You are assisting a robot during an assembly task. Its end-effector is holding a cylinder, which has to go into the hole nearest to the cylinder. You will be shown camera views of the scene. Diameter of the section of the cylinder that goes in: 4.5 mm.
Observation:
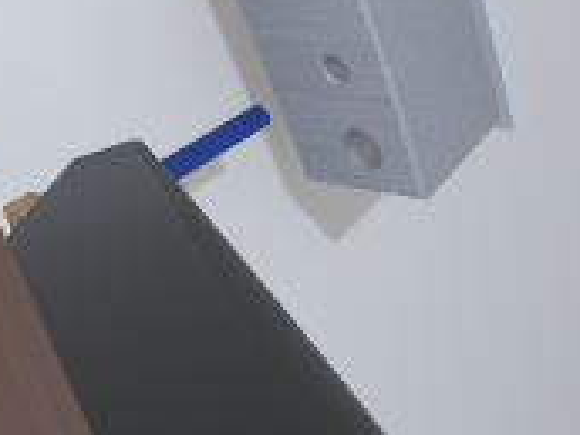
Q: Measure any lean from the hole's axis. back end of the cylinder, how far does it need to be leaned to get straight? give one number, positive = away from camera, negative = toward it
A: +4.4°

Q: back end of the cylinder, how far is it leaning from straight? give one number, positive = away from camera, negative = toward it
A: -4.4°

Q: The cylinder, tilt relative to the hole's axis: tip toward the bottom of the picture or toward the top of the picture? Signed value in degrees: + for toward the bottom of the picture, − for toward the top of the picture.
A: 5.6

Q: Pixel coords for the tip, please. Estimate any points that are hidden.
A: (260, 115)

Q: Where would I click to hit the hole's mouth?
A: (335, 69)

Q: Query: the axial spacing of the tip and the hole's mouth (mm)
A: 18 mm

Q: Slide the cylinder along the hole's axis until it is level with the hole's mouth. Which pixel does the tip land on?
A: (319, 68)

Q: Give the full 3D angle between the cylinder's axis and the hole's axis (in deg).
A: 7.2°
